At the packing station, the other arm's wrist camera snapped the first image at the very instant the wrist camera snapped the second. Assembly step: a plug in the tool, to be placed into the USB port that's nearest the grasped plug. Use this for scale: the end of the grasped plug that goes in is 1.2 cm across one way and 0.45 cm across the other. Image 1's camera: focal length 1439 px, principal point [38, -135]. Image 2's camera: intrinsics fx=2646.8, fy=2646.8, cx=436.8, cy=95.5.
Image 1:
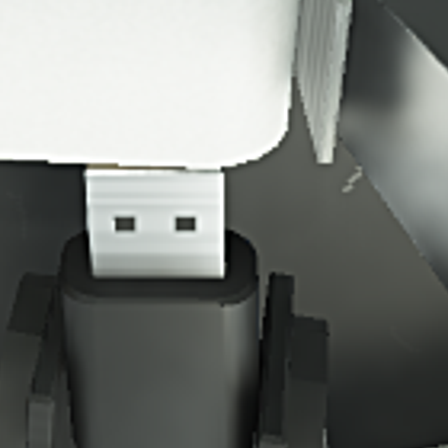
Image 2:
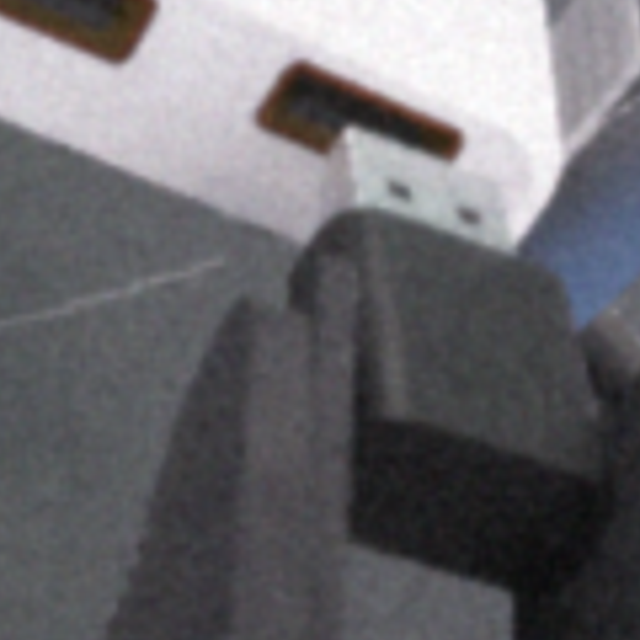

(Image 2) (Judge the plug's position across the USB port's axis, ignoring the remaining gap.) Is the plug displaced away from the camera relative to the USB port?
Yes
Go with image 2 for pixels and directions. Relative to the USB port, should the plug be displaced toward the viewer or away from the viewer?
Toward the viewer
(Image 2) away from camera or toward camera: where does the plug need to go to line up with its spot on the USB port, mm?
toward camera, 2.0 mm
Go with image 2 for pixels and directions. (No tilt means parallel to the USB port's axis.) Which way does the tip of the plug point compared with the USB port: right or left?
Left
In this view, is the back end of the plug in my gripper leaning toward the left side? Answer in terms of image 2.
No
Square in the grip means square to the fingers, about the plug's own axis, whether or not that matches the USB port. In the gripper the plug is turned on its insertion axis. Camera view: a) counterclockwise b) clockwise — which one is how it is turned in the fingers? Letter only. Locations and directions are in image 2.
b
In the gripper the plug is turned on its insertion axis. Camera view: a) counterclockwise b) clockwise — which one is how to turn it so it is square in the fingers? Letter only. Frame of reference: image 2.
a
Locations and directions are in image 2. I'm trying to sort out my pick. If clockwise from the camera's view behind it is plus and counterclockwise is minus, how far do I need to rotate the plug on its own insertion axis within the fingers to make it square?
-6°
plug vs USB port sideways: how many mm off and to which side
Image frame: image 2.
3.2 mm, right
